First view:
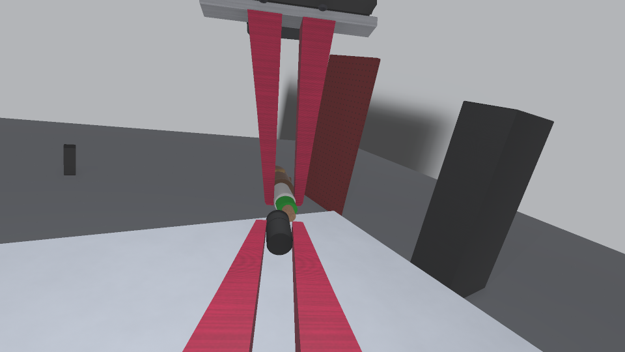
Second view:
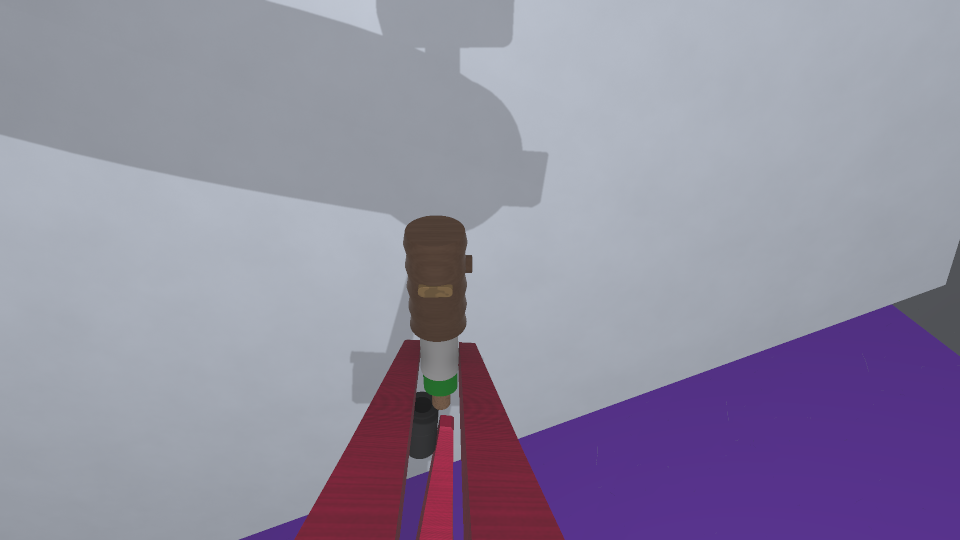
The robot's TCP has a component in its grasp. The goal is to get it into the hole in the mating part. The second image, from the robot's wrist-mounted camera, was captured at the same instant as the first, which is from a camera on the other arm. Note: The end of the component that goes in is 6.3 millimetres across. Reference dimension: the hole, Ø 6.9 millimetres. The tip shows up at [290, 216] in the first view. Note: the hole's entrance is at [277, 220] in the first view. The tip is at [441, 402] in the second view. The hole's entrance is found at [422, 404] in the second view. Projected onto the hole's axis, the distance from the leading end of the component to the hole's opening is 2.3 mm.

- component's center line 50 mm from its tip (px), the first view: [278, 184]
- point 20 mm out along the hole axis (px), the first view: [276, 204]
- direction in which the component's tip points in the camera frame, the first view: [0.23, 0.31, -0.92]
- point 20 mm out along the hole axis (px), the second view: [423, 364]
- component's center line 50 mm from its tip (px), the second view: [437, 287]
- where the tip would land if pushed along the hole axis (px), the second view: [441, 407]
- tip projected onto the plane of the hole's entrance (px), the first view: [290, 218]
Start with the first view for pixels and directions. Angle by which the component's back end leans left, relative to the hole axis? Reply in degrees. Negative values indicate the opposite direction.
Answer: 4.3
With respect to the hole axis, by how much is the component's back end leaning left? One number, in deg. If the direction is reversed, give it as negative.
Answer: 4.3
